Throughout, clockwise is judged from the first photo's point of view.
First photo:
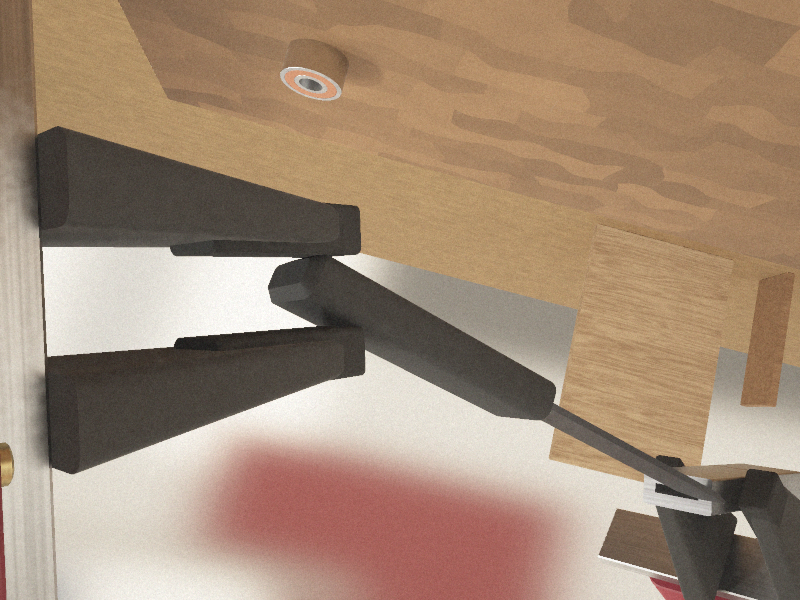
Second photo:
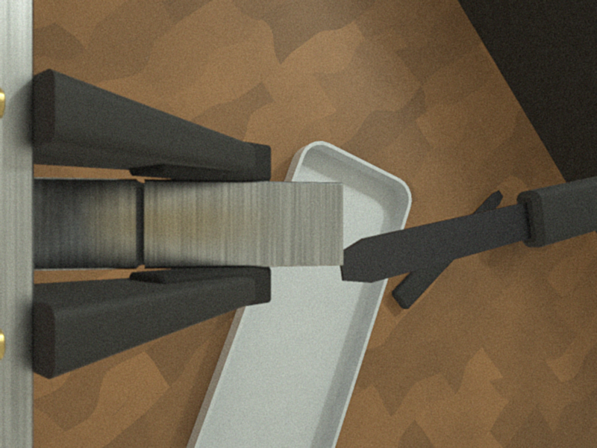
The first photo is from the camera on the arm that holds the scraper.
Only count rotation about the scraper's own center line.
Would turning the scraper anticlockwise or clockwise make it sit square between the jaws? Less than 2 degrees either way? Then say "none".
Clockwise
